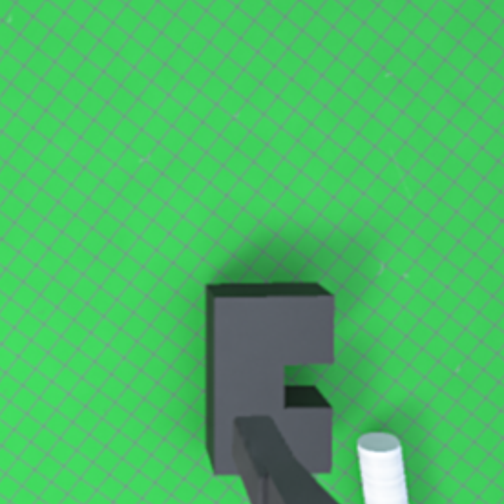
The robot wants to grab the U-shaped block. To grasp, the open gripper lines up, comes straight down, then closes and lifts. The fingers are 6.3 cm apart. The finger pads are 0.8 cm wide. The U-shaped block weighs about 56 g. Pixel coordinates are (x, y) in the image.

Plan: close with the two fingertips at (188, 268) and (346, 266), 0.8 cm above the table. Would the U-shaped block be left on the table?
Yes.
